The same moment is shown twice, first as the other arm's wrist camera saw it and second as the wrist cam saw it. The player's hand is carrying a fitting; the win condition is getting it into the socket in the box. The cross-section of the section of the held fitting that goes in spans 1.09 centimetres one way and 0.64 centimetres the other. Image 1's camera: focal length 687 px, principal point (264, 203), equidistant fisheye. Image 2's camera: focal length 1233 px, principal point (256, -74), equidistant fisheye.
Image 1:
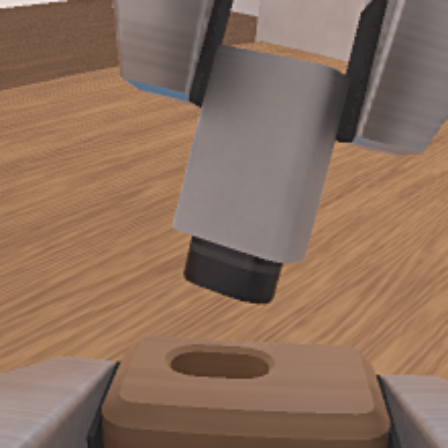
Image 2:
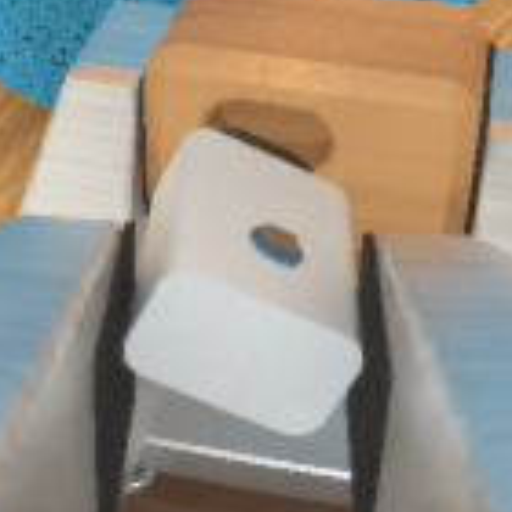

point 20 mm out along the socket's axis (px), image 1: (226, 187)
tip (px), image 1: (226, 289)
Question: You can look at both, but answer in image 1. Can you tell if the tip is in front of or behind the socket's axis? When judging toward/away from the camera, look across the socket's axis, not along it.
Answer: behind
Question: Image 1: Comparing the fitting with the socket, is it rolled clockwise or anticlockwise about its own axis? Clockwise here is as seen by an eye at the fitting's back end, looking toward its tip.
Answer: clockwise
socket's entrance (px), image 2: (266, 141)
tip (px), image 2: (252, 171)
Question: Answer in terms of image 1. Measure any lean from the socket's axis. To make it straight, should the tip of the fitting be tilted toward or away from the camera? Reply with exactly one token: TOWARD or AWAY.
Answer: AWAY
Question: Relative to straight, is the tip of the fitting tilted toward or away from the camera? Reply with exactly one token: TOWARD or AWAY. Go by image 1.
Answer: TOWARD
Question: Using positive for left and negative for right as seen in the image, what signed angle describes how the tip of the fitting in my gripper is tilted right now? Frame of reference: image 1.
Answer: 11°
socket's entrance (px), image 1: (219, 360)
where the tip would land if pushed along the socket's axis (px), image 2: (272, 120)
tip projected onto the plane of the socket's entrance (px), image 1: (224, 352)
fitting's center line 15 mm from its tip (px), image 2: (247, 267)
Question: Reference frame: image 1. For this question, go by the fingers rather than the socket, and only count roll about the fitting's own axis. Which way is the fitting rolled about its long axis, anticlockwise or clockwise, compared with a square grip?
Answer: clockwise
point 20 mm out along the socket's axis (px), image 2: (210, 284)
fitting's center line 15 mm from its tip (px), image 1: (259, 158)
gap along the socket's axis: 7.9 mm
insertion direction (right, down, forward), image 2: [0.22, -0.39, 0.89]
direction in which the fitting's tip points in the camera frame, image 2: [0.02, -0.27, 0.96]
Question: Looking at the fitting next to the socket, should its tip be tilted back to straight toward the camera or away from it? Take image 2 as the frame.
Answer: Its tip should be tilted back toward the camera.
